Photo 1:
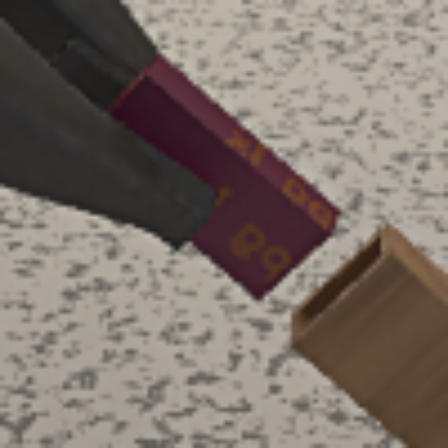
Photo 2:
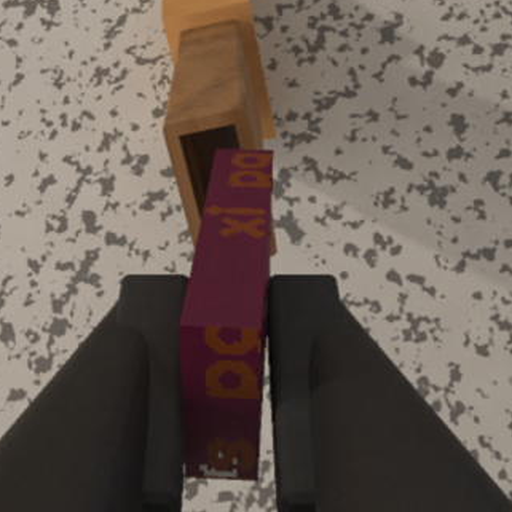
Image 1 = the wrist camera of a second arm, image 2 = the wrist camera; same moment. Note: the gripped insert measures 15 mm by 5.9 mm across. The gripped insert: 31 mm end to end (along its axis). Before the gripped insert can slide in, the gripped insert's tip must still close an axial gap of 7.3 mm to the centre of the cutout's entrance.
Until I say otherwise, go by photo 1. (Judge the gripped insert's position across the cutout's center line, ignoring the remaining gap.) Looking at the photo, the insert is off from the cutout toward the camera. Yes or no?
Yes

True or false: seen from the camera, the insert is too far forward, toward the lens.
True

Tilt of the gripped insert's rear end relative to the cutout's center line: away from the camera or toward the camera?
Away

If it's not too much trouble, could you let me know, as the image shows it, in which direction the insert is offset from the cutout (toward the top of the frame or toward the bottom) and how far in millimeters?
Toward the bottom of the frame, 1 mm

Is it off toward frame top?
No

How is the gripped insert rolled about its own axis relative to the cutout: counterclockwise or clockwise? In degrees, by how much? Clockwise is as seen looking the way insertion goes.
Clockwise, 12°
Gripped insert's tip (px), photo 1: (300, 256)
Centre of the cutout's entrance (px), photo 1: (339, 283)
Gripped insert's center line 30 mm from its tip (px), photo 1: (126, 106)
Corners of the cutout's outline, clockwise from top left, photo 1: (299, 310), (381, 233), (381, 256), (298, 334)
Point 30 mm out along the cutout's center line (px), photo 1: (172, 136)
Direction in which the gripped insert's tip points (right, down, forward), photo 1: [0.74, 0.67, 0.11]
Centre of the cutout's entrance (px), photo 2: (221, 192)
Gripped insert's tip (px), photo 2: (244, 213)
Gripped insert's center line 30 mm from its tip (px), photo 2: (222, 396)
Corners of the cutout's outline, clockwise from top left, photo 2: (178, 135), (234, 123), (262, 246), (209, 256)
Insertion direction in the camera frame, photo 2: [-0.01, -0.45, 0.89]
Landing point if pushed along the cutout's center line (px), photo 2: (242, 187)
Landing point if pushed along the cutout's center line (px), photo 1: (340, 292)
